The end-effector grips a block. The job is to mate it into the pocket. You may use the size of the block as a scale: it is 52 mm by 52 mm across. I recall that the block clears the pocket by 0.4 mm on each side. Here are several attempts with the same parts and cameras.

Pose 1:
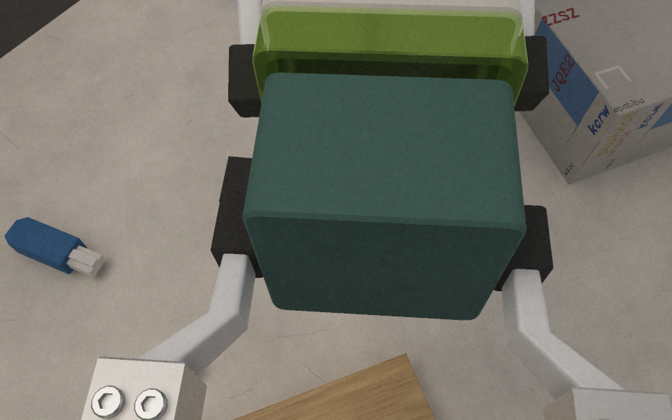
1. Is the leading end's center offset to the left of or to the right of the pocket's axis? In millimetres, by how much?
0.0 mm
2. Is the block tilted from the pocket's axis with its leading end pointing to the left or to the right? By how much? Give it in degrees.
0°
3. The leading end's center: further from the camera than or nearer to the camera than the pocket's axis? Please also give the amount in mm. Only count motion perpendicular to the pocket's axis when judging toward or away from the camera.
0.0 mm
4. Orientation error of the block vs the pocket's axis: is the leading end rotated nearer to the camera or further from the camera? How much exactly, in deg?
0°

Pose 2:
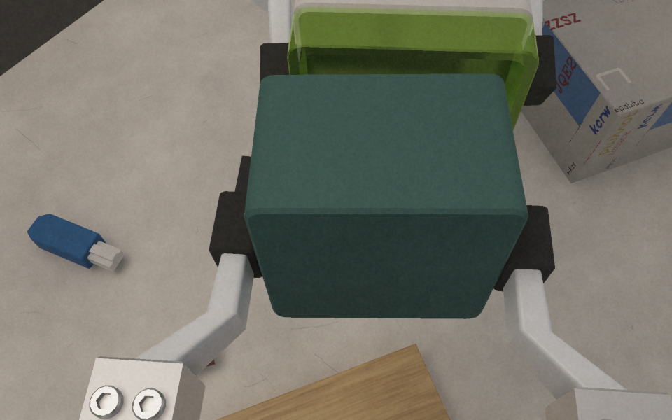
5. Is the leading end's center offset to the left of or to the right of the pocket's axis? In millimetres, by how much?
6.5 mm left
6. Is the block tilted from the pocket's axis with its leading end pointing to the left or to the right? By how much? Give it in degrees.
3° left
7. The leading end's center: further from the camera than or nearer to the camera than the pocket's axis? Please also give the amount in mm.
8.0 mm nearer
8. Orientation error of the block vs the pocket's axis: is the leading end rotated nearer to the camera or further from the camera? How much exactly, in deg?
2° further
